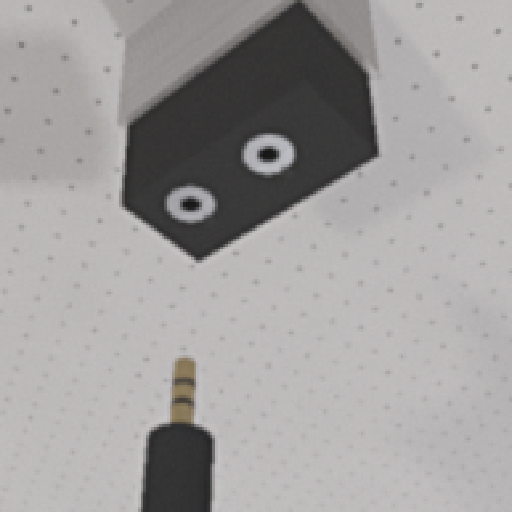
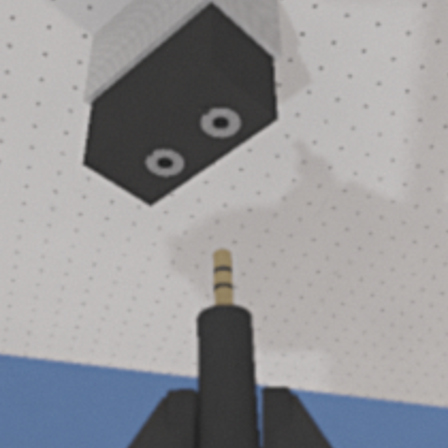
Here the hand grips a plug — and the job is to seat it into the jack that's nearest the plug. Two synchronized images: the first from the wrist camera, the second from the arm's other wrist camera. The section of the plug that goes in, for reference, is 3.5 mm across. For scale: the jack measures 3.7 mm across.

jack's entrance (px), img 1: [190, 204]
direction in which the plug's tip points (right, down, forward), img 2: [-0.08, -0.82, 0.57]
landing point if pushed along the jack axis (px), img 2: [221, 125]
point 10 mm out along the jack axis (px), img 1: [189, 248]
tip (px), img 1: [185, 361]
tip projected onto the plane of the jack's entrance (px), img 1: [190, 200]
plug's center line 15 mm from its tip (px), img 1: [180, 446]
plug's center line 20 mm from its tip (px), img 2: [225, 349]
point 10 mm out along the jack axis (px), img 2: [221, 157]
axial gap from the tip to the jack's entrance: 33.5 mm

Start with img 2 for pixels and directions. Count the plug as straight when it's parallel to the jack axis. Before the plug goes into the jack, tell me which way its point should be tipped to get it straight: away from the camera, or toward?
Away

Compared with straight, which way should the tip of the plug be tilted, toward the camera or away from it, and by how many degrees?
Away from the camera, 2°
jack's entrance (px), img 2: [220, 122]
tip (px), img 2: [222, 252]
